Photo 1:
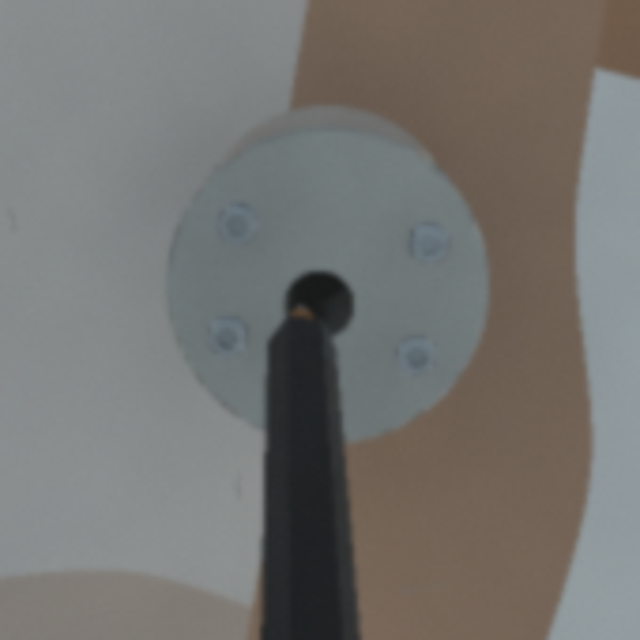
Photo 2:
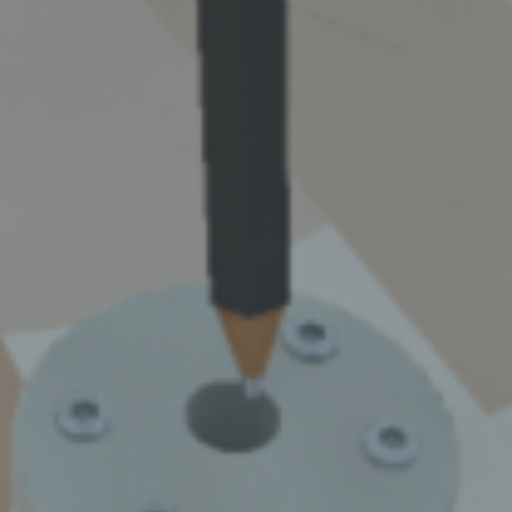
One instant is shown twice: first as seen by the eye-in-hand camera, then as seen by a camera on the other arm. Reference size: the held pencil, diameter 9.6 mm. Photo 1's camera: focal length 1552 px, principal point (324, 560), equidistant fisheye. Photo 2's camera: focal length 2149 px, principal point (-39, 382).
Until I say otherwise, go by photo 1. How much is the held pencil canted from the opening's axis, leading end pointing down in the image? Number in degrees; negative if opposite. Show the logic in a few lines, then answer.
Leading end at (300, 309)
50 mm back along its center line: (305, 455)
If it were straight, that would be at (294, 387)
The difference has a component of 68.8 px down in the image
At about 8.27 px/mm, that's 68.8 / 8.27 = 8.3 mm
Its back end leans asin(8.3 / 50) = 10° that way, so its leading end points up in the image
So: -10

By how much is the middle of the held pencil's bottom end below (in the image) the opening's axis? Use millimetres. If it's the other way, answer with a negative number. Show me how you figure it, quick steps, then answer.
Leading end at (300, 309), opening at (319, 305)
Gap along the axis ≈ 1.5 mm
Pushed straight in, it lands at (300, 307)
Its miss has a component of 2.0 px down in the image
Scale that way ≈ 6.62 px/mm
Offset = 2.0 / 6.62 = 0.3 mm
So: 0.3

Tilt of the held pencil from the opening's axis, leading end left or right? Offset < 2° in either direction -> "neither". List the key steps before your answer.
Leading end at (300, 309)
50 mm back along its center line: (305, 455)
If it were straight, that would be at (294, 387)
The difference has a component of 10.5 px right
At about 8.56 px/mm, that's 10.5 / 8.56 = 1.2 mm
Its back end leans asin(1.2 / 50) = 1° that way, so its leading end points left
So: neither
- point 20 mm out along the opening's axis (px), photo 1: (318, 331)
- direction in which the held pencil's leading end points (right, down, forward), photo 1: [-0.02, -0.49, 0.87]
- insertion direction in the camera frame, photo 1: [0.00, -0.34, 0.94]
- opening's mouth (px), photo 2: (232, 416)
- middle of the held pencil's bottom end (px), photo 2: (253, 396)
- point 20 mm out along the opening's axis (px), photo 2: (250, 286)
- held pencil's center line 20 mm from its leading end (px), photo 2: (249, 248)
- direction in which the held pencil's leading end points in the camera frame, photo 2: [0.11, 0.76, 0.64]
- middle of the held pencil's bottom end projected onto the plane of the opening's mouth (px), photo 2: (251, 405)

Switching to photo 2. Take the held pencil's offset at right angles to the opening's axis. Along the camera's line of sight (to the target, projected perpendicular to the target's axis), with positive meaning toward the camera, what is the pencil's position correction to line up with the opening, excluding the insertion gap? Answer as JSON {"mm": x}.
{"mm": 2.0}

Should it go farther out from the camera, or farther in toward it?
Farther in toward the camera, 2.0 mm.
